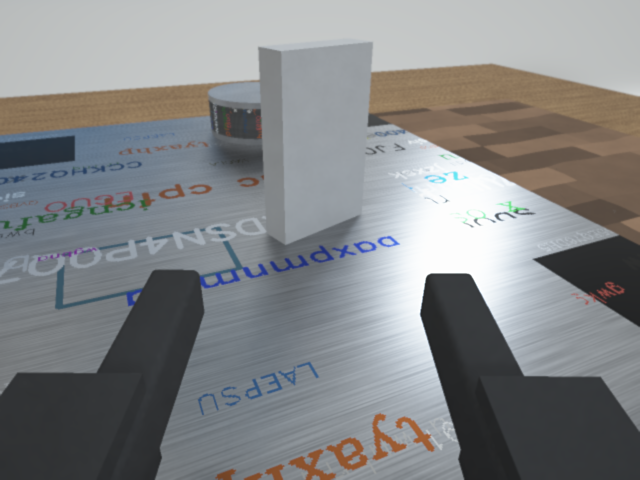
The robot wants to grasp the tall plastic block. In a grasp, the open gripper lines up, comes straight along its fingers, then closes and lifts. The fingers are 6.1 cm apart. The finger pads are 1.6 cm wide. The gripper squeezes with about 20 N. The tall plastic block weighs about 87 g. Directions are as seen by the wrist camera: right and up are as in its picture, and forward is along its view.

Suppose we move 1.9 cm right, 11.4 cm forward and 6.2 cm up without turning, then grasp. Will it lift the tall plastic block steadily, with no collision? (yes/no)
no

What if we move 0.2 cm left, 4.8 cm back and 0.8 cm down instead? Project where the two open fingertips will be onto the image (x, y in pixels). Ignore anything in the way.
(122, 369) and (467, 372)

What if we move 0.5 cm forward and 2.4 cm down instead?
(207, 373) and (417, 374)

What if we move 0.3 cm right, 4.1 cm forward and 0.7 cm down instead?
(240, 298) and (406, 300)

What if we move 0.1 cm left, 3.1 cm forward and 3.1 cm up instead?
(222, 191) and (399, 193)

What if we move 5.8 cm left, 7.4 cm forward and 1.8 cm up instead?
(113, 231) and (253, 232)

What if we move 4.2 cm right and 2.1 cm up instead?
(353, 216) and (571, 219)
